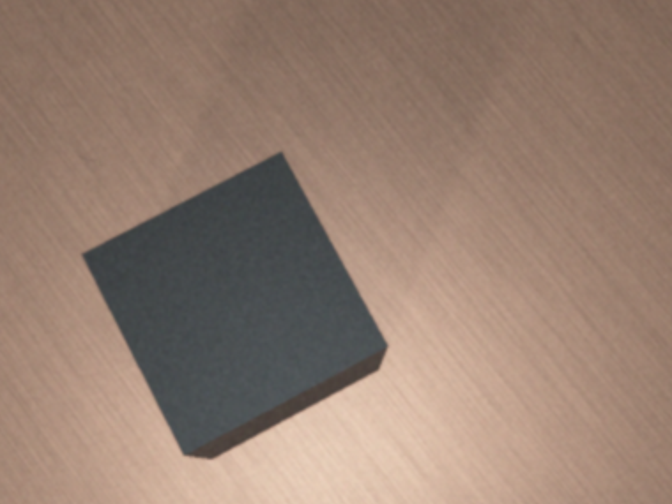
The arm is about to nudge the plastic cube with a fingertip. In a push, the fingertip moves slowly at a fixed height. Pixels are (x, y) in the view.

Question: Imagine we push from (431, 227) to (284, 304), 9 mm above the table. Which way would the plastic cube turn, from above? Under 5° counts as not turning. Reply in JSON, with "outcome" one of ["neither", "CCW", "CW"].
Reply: {"outcome": "neither"}
